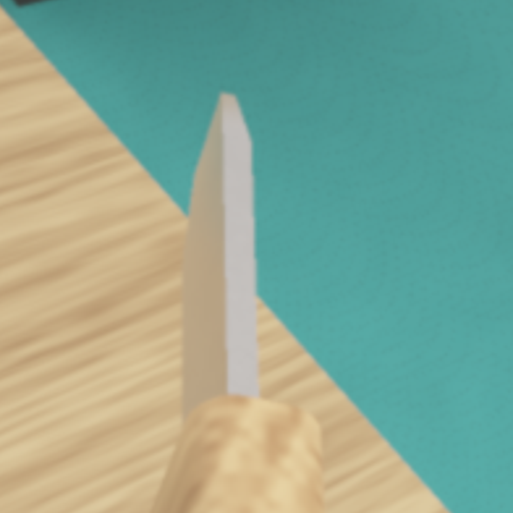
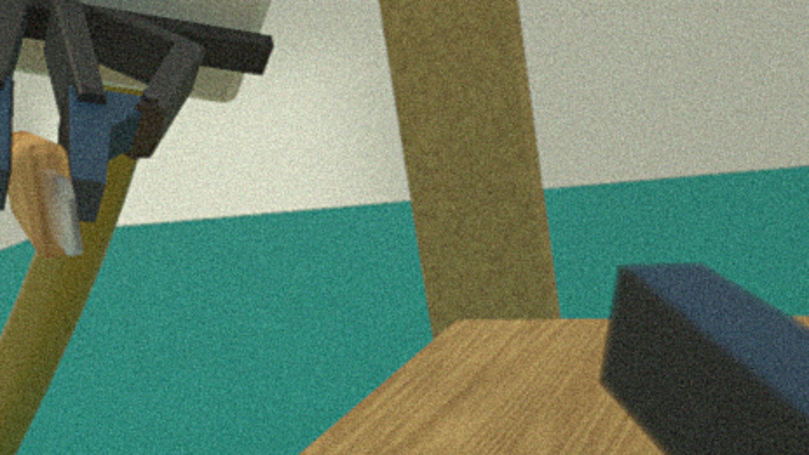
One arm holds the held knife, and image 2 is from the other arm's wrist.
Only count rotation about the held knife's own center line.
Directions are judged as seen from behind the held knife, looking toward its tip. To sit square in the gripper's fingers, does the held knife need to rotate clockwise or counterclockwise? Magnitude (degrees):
16° counterclockwise

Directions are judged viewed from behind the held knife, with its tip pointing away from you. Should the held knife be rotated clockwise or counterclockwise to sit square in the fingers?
Counterclockwise

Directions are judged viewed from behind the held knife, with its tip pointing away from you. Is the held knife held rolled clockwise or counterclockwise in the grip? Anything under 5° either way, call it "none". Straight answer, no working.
Clockwise
